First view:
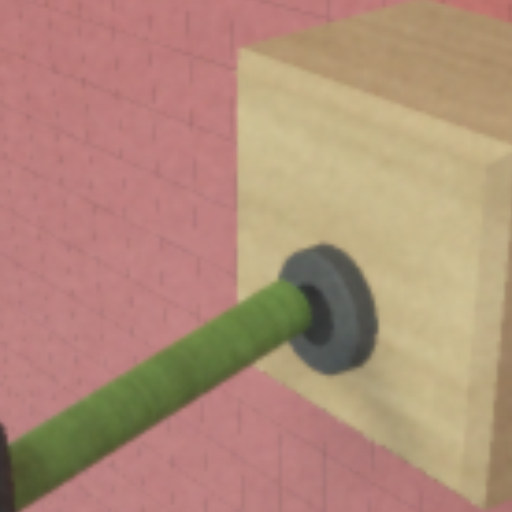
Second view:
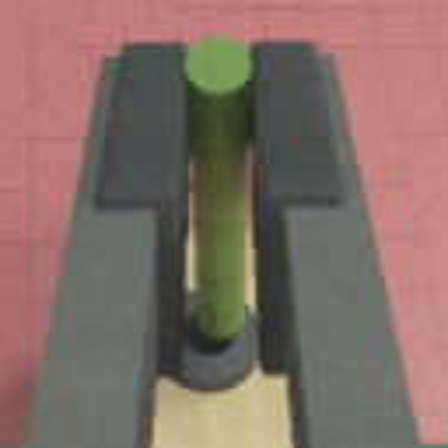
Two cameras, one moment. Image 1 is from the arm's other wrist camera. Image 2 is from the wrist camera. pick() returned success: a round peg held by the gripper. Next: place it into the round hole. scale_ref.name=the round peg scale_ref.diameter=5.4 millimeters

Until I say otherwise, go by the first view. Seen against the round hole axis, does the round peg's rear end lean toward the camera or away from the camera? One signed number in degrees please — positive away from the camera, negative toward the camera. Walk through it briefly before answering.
If it were straight, the round peg would be seen about 57° from end-on
It's seen about 51° from end-on
Its rear end leans 57 - 51 = 6° toward the camera, so its tip points away from the camera
Answer: -6
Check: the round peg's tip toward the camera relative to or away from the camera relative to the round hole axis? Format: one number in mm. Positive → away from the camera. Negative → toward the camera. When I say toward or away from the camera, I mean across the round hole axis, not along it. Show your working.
The first view: tip at (288, 306), round hole at (312, 314)
The second view: tip at (221, 315), round hole at (208, 331)
Let g be the gap along the axis, d the offset away from the first view's camera, and s the offset downward in the first view
s ≈ -1.4 mm
In the first view it looks 1.8 mm out along the axis: 0.83 g + 0.55 d = 1.8
In the second view it looks 1.1 mm across the axis (right is positive): -0.66 d - 0.75 s = 1.1
Solving: g = 2.2 mm, d = -0.1 mm
Answer: -0.1
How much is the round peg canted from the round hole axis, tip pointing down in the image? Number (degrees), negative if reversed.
-11
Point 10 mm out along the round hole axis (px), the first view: (221, 345)
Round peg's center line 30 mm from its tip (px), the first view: (41, 460)
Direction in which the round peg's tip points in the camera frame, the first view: [0.78, -0.48, 0.40]
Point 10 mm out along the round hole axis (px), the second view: (216, 278)
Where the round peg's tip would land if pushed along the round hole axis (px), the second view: (219, 326)
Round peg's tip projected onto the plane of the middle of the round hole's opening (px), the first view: (308, 300)
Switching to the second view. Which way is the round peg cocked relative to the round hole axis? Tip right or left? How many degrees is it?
Right, 4°
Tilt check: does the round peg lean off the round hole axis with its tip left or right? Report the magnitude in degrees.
Right, 4°
